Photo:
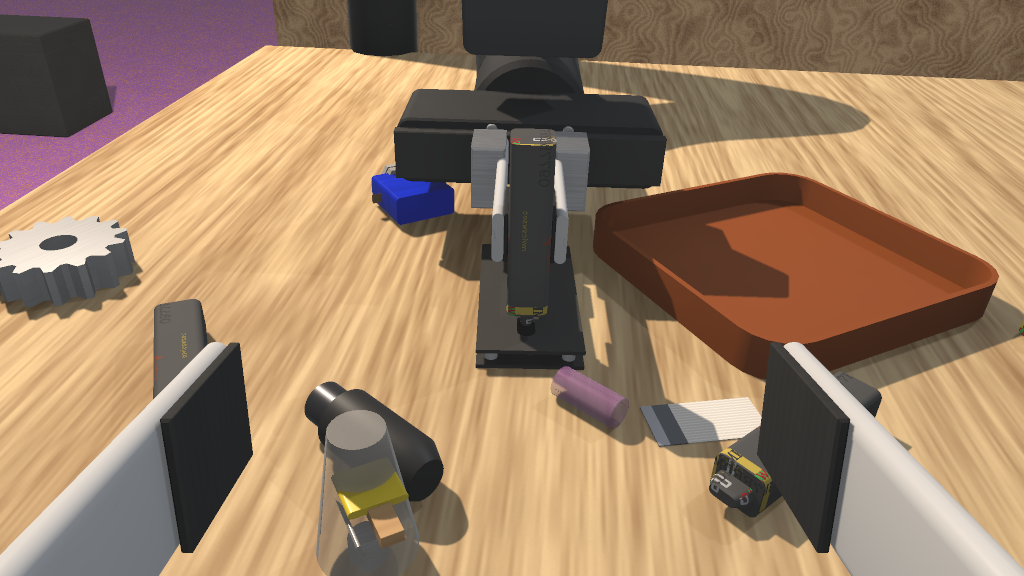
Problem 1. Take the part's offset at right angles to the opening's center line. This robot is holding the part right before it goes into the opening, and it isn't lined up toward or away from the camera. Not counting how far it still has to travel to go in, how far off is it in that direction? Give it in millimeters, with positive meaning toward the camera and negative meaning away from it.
-1.6 mm
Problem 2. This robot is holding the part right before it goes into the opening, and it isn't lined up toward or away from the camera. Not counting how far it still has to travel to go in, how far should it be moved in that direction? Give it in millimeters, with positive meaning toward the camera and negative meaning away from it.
+1.6 mm
